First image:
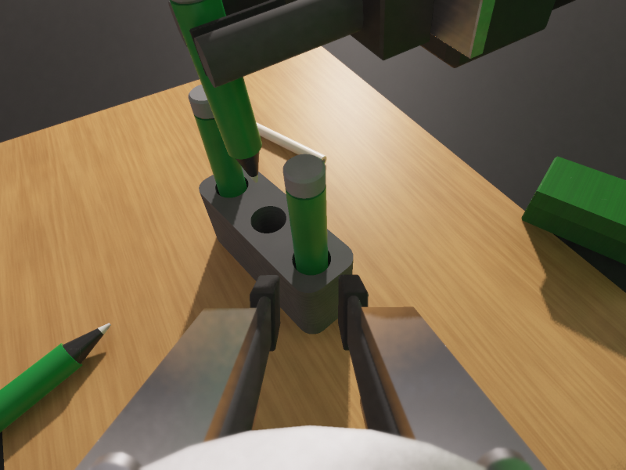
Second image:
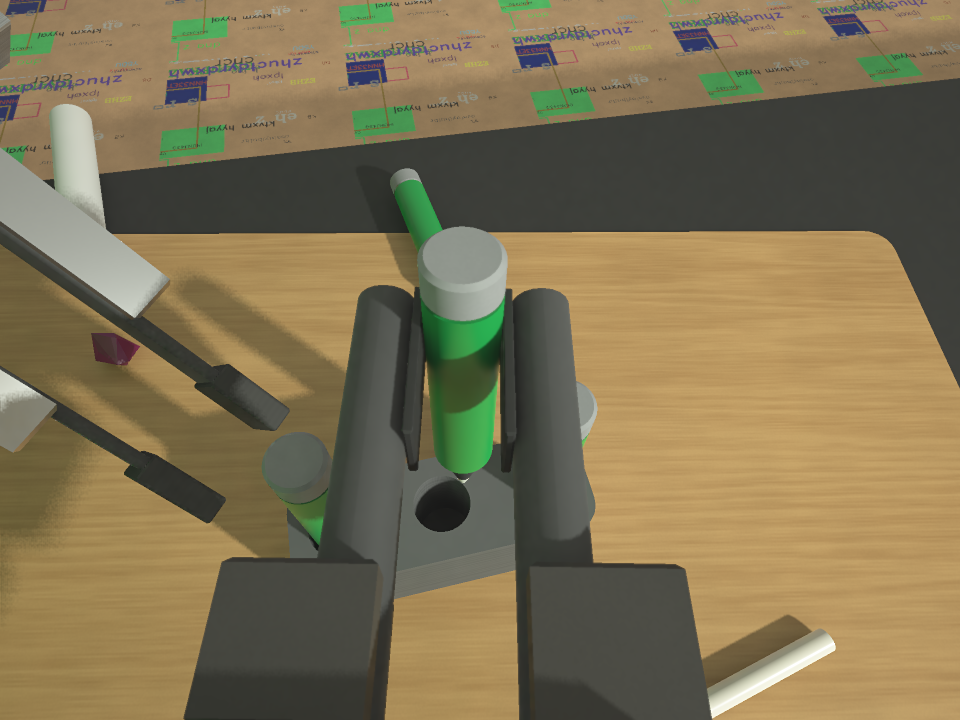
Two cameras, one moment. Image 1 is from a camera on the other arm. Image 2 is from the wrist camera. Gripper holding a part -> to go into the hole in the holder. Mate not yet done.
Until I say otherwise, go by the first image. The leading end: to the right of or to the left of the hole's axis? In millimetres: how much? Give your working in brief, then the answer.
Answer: Leading end at [256, 181], hole at [268, 219]
Gap along the axis ≈ 21.4 mm
Pushed straight in, it lands at [262, 210]
Its miss has a component of 4.2 px to the left
Scale that way ≈ 1.92 px/mm
Offset = 4.2 / 1.92 = 2.2 mm
Final answer: left, 2.2 mm
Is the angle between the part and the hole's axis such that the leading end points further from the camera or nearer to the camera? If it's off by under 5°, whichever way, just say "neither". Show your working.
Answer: If it were straight, the part would be seen about 47° from end-on
It's seen about 46° from end-on
Its rear end leans 47 - 46 = 1° nearer to the camera, so its leading end points further from the camera
Final answer: neither
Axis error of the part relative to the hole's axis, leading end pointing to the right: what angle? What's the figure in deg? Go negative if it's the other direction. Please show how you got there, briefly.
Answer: Leading end at [256, 181]
50 mm back along its center line: [226, 91]
If it were straight, that would be at [235, 88]
The difference has a component of 10.1 px to the left
At about 2.61 px/mm, that's 10.1 / 2.61 = 3.9 mm
Its rear end leans asin(3.9 / 50) = 4° that way, so its leading end points to the right
Final answer: +4
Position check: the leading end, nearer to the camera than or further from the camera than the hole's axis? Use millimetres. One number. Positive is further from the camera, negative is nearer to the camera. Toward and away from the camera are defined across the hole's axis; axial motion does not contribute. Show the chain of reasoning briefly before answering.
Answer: The first image: leading end at [256, 181], hole at [268, 219]
The second image: leading end at [463, 480], hole at [441, 503]
Let g be the gap along the axis, d the offset away from the first image's camera, and s the offset to the right in the first image
s ≈ -2.2 mm
In the first image it looks 19.1 mm out along the axis: 0.66 g + 0.75 d + 0.01 s = 19.1
In the second image it looks 7.0 mm across the axis (right is positive): 0.92 d - 0.38 s = 7.0
Solving: g = 21.4 mm, d = 6.7 mm
Final answer: +6.7
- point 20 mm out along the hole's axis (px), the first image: [263, 192]
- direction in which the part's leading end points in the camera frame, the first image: [0.11, 0.58, 0.80]
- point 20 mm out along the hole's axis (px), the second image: [439, 483]
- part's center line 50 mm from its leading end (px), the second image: [462, 391]
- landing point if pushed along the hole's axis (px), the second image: [463, 502]
